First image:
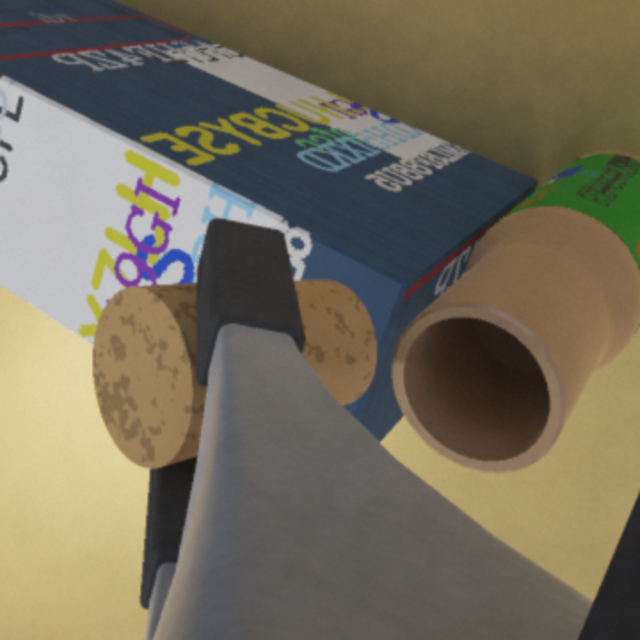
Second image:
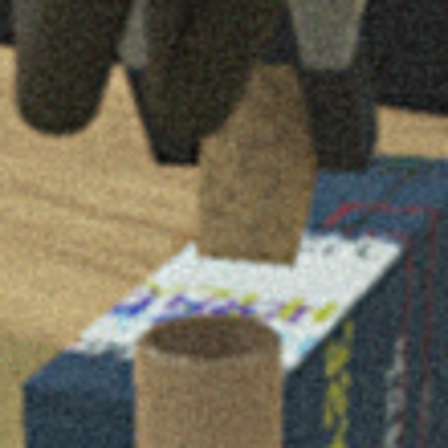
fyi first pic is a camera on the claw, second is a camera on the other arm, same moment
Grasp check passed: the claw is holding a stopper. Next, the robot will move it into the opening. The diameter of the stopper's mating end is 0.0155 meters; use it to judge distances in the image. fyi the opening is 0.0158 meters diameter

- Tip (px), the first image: (330, 341)
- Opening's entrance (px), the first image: (473, 389)
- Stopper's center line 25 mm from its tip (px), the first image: (143, 375)
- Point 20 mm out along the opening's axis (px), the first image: (408, 471)
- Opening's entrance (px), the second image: (208, 337)
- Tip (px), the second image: (244, 262)
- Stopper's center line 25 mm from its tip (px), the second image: (271, 76)
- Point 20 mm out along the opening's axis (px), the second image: (208, 189)
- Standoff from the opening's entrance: 5.3 mm
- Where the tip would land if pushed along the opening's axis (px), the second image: (244, 298)
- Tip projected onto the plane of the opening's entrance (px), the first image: (349, 326)
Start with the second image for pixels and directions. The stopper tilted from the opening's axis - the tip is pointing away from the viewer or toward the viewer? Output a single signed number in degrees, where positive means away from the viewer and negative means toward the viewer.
-20
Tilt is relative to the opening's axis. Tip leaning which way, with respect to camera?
Toward the camera.
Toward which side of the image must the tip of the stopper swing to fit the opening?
Right
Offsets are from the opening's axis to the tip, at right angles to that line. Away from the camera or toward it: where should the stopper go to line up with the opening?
Toward it
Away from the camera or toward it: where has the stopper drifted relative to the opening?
Away from it
